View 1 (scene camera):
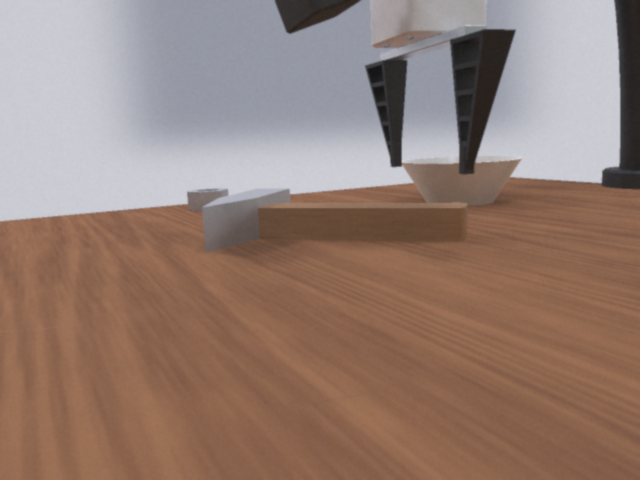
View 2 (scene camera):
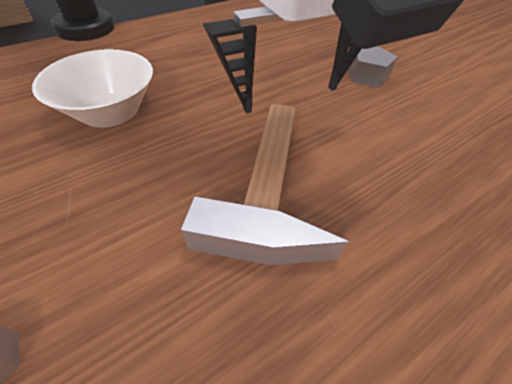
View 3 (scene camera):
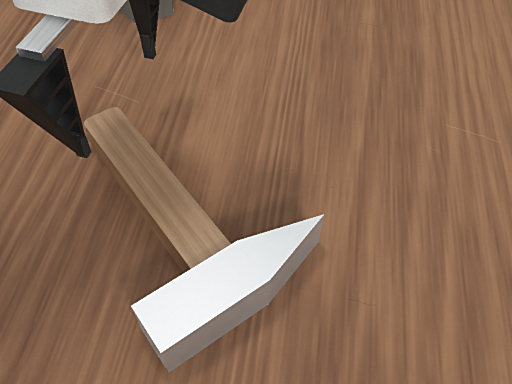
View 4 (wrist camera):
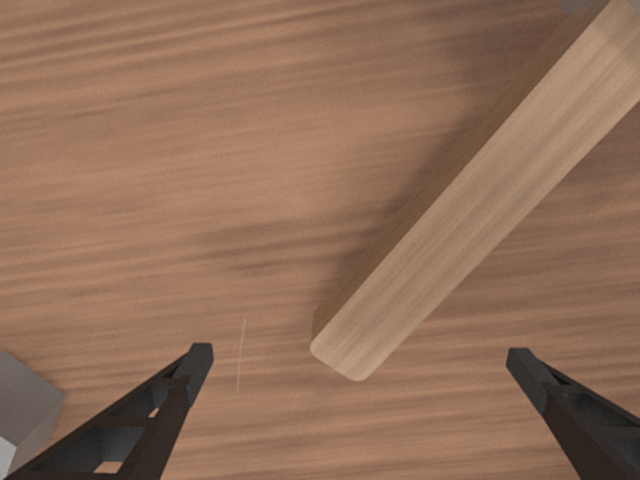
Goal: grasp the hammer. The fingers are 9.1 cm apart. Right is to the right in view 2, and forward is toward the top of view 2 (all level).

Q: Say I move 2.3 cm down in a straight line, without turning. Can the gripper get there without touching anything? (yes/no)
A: yes
